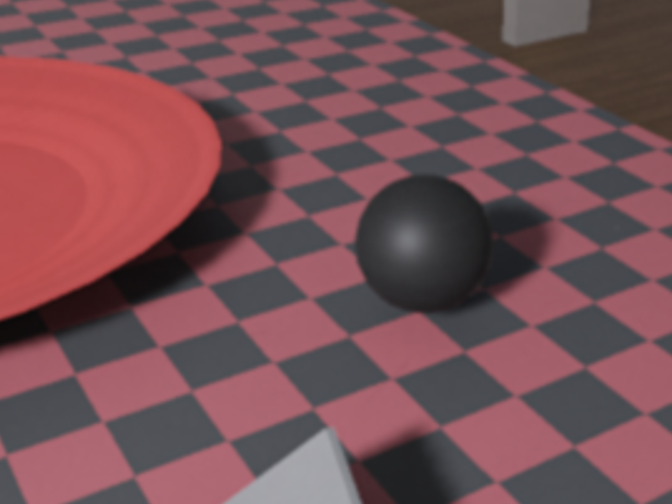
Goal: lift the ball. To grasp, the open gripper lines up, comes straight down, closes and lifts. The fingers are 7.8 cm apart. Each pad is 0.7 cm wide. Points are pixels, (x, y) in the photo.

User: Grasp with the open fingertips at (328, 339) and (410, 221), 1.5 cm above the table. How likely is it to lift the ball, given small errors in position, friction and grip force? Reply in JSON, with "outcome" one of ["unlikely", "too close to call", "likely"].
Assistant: {"outcome": "too close to call"}
